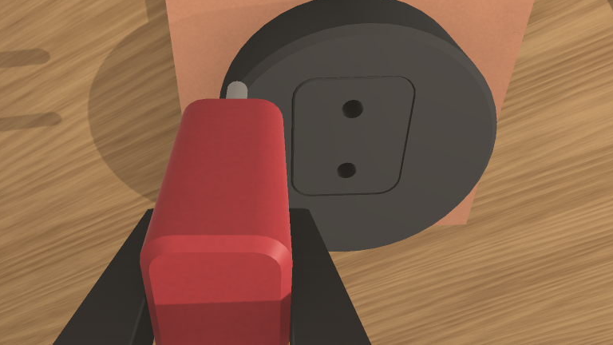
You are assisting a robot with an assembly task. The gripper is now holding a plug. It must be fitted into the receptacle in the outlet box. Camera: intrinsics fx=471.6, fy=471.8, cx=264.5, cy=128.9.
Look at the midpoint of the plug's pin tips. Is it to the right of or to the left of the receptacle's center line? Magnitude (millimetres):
Left, 25.6 mm
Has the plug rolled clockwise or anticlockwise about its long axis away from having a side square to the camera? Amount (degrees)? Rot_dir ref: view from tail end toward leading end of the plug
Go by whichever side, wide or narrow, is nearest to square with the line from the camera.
Anticlockwise, 6°
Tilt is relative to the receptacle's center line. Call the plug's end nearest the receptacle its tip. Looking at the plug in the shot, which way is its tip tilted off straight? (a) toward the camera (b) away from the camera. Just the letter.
b
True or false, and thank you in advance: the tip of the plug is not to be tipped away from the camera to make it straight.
True
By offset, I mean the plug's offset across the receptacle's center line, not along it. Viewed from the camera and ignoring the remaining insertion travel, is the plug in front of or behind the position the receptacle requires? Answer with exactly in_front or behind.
in_front
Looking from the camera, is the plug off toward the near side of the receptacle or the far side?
Near side
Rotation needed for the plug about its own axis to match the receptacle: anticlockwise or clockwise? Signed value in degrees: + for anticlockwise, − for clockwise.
1
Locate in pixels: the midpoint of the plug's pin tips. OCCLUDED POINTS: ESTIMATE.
(238, 127)
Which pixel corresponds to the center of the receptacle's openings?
(349, 141)
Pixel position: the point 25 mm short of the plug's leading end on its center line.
(232, 198)
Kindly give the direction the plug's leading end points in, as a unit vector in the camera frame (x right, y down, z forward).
[0.00, -0.52, 0.85]
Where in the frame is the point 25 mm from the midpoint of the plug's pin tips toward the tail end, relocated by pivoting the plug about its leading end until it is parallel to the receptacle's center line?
(235, 204)
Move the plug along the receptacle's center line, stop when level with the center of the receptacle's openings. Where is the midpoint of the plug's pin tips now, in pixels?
(239, 108)
